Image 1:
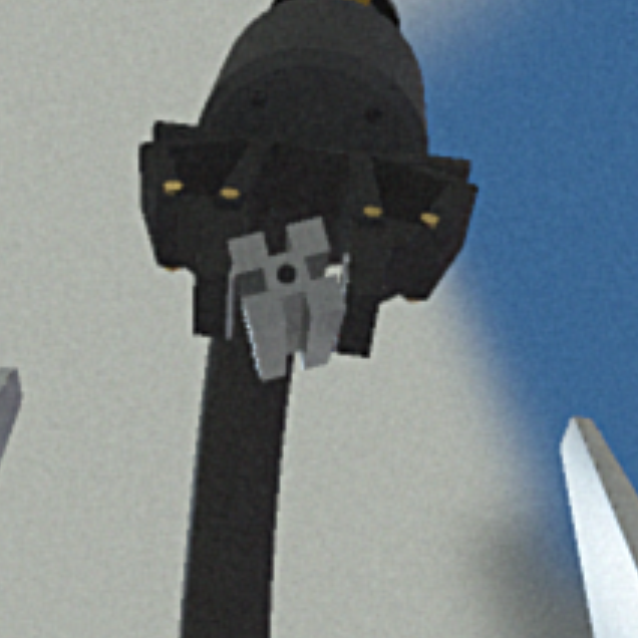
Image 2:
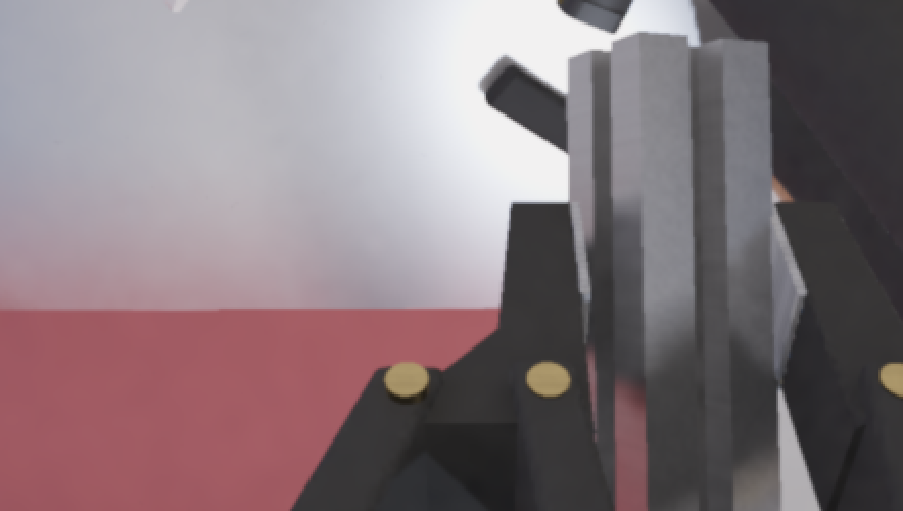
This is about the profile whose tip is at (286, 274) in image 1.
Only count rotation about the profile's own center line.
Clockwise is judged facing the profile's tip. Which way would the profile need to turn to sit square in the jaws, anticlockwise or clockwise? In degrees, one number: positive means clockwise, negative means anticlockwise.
22
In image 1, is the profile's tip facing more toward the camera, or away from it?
toward
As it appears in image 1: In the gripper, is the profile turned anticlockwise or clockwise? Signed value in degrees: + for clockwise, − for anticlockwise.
-22
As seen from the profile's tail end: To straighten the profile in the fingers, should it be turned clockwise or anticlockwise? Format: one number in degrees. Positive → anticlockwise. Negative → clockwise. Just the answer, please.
22
